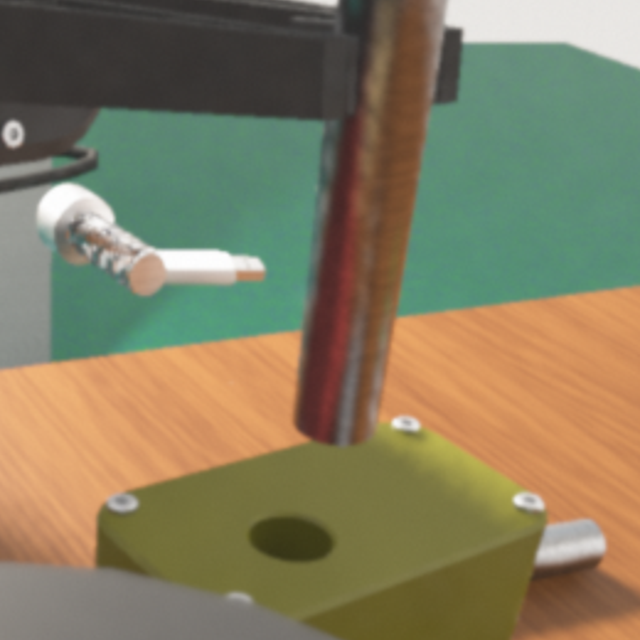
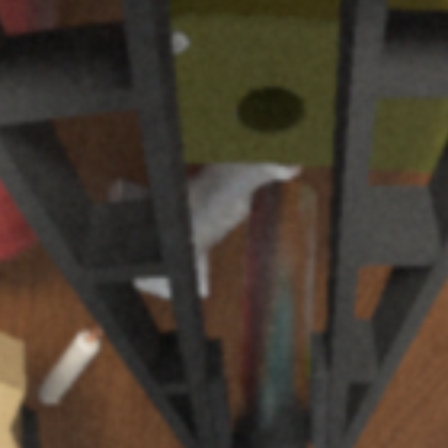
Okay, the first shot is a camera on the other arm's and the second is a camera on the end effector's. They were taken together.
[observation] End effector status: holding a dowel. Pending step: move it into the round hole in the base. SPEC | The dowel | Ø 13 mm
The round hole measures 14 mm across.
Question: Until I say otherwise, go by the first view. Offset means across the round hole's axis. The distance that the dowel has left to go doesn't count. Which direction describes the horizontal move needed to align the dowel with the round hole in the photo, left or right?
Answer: Left
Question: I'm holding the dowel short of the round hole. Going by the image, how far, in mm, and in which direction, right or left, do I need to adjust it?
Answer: 3.8 mm, left
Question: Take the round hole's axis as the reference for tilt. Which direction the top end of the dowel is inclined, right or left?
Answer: It is inclined to the left.
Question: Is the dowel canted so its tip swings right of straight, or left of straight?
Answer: Right
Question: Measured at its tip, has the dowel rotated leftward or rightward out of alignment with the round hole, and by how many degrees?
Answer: Rightward, 2°
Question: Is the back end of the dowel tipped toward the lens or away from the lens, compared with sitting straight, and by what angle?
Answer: Toward the lens, 6°
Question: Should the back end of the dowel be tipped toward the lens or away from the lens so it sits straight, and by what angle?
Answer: Away from the lens, 6°
